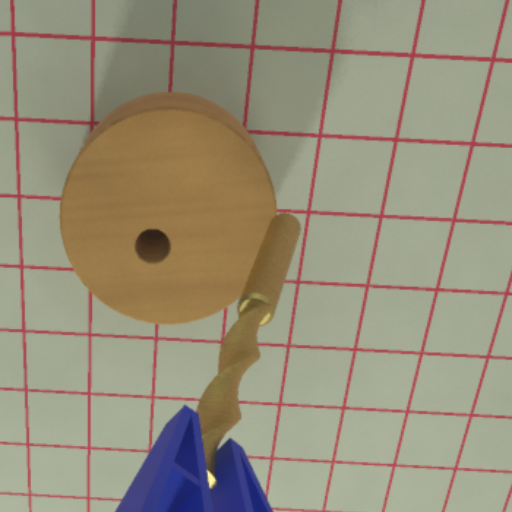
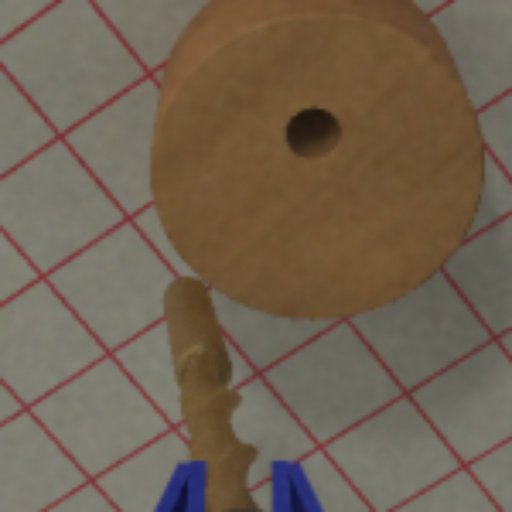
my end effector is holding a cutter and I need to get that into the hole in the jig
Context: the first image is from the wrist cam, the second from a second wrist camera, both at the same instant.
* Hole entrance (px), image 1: (152, 246)
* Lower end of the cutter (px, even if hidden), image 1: (285, 227)
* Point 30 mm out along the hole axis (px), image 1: (149, 280)
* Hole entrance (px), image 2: (313, 134)
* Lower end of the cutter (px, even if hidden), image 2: (186, 299)
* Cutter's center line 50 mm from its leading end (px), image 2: (205, 378)
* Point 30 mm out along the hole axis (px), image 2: (323, 205)
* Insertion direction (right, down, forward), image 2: [0.00, -0.30, 0.95]
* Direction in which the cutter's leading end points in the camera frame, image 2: [-0.09, -0.03, 1.00]
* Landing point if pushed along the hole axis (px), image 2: (187, 277)
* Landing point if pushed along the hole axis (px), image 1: (281, 219)

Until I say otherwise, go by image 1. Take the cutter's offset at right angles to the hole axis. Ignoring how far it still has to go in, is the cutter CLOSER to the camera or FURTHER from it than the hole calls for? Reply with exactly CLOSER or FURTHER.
CLOSER

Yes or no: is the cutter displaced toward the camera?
Yes

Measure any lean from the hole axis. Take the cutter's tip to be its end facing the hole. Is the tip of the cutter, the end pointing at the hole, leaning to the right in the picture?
Yes

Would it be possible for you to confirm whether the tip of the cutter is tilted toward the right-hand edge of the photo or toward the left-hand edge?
It is tilted toward the right-hand edge.

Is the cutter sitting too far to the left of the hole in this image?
No

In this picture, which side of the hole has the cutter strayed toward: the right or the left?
It has strayed toward the right.

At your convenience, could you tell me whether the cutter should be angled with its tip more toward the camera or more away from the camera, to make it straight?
Away
